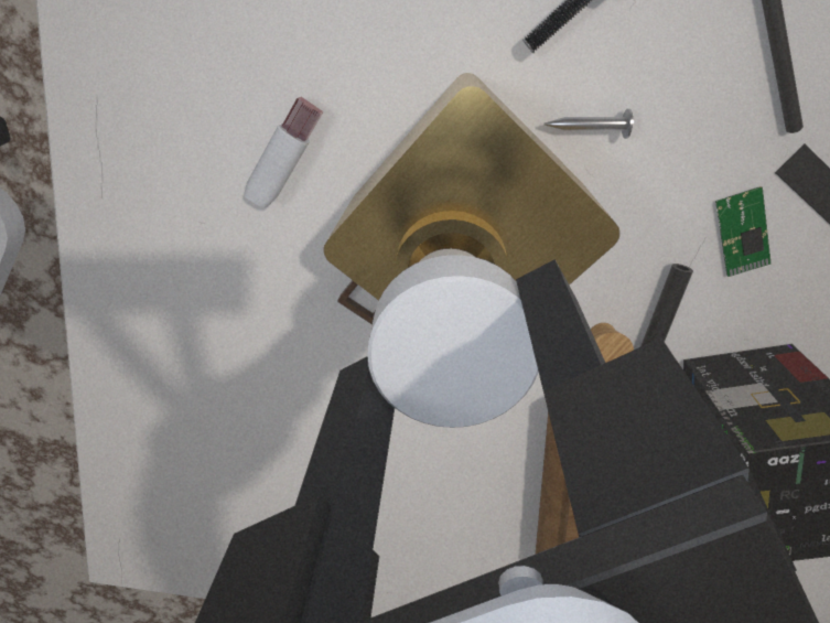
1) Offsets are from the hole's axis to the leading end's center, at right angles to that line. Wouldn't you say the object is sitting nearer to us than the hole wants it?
Yes
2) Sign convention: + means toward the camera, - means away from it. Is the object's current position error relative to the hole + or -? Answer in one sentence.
The error is +.
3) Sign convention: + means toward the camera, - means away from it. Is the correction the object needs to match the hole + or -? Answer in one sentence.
The correction is -.
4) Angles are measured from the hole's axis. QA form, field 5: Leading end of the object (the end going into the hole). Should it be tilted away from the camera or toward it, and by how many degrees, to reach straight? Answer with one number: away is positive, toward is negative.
-3°
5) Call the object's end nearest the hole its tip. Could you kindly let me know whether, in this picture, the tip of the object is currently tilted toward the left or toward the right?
The tip is tilted toward the left.
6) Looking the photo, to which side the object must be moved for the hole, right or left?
Right
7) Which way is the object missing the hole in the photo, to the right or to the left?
It's missing it to the left.
